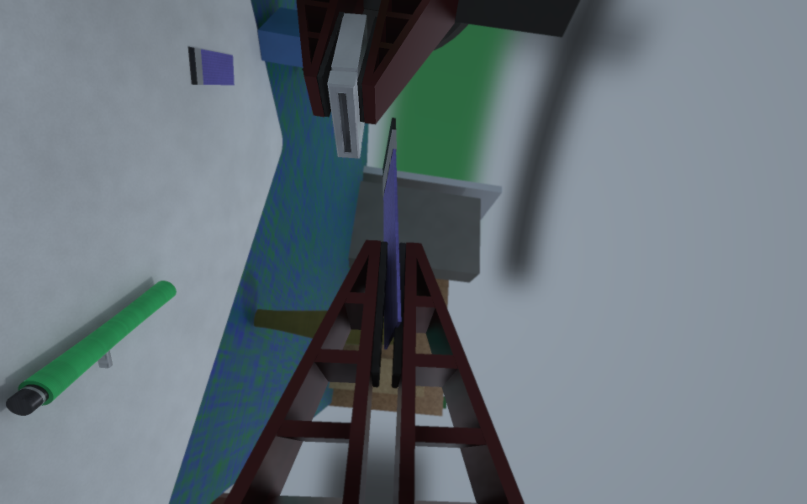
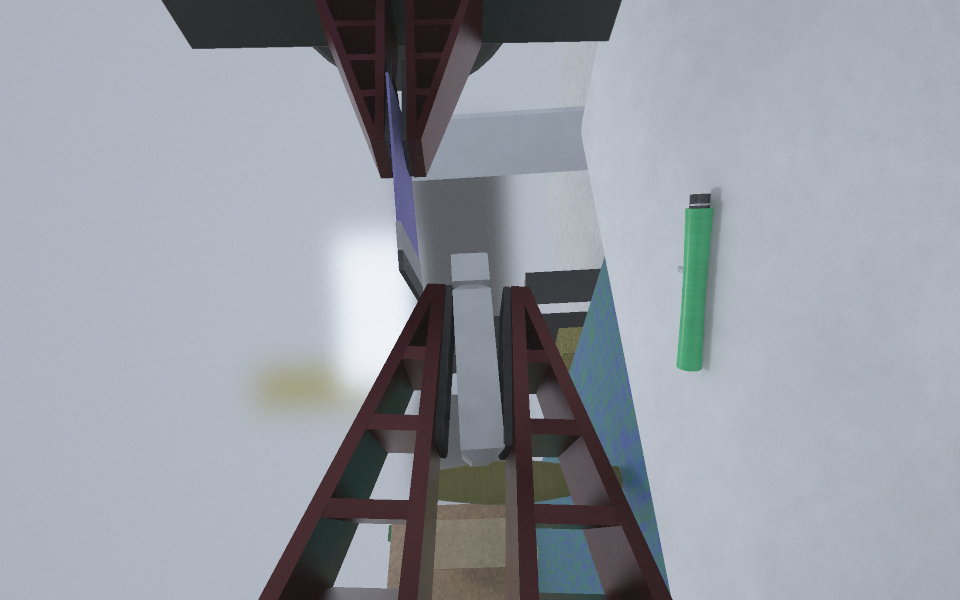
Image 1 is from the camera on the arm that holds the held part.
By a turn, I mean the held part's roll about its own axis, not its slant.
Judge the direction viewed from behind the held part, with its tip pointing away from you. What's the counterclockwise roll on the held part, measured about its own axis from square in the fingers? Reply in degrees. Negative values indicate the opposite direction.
-7.1
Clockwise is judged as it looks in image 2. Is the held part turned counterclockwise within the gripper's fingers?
Yes
